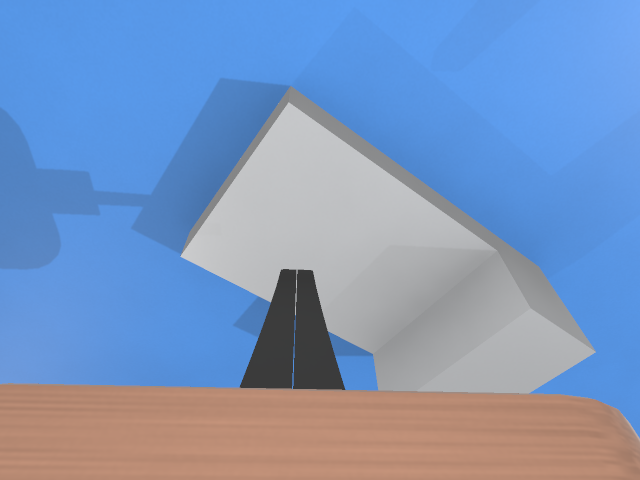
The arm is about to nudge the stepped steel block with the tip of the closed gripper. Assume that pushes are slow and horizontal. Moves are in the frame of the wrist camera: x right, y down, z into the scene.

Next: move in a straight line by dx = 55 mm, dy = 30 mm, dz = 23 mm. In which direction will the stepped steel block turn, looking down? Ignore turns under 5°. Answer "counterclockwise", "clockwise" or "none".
none

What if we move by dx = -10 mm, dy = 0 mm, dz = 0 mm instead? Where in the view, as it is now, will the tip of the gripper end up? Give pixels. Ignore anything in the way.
(259, 274)

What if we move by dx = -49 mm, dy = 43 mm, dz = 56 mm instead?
(176, 375)
